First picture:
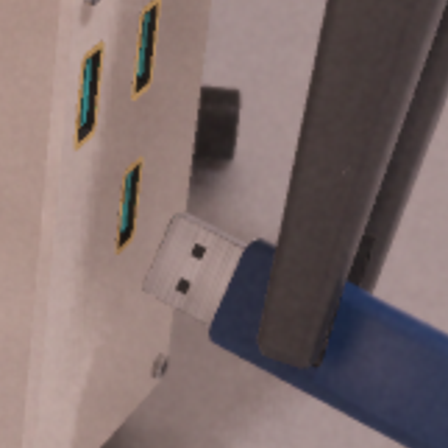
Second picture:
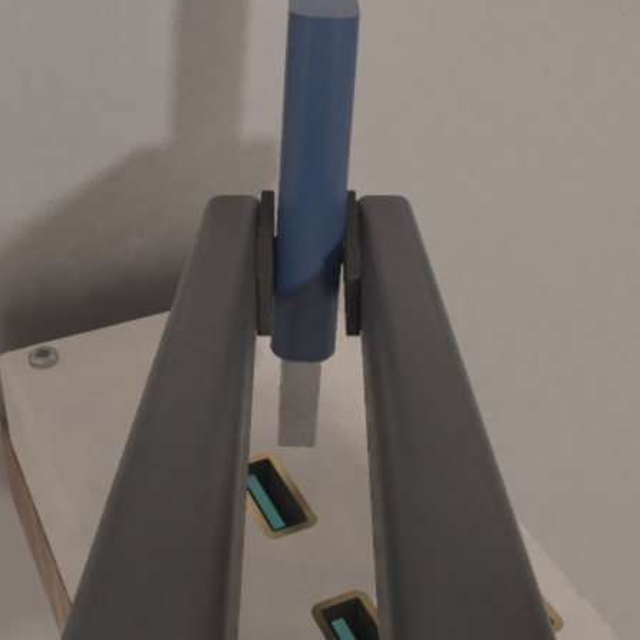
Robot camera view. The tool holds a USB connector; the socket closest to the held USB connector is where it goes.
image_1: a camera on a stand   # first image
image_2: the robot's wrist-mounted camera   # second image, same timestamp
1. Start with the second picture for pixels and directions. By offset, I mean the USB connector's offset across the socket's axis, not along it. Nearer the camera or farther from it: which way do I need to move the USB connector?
Nearer the camera.

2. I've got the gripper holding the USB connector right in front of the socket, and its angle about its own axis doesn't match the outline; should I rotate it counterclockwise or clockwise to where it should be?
Rotate it 24.9° counterclockwise.

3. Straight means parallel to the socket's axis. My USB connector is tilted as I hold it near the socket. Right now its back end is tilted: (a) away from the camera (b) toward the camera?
a

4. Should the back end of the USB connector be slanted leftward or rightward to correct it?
It should be slanted leftward.

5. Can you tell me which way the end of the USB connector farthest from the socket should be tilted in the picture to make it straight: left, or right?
Left

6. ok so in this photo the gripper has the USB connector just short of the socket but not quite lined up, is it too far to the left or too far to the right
too far to the right

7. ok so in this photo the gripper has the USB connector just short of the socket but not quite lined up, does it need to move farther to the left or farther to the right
farther to the left

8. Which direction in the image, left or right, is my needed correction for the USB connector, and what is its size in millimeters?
Left, 3.3 mm
